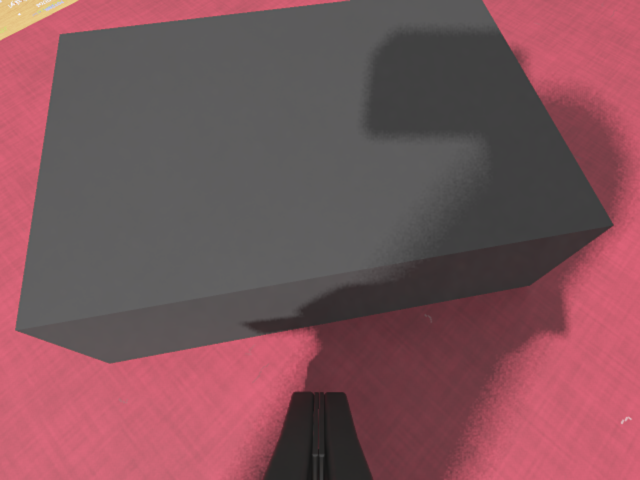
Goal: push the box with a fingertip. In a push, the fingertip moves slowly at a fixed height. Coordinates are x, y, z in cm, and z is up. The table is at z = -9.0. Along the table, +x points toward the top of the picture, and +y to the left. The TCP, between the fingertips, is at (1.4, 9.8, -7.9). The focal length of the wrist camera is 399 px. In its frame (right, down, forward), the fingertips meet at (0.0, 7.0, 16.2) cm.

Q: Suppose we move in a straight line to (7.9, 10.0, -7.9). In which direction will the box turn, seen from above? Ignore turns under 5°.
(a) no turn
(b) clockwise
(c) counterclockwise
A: a

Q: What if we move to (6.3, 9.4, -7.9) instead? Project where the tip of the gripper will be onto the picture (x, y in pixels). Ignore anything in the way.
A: (327, 295)

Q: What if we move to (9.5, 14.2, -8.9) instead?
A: (232, 243)
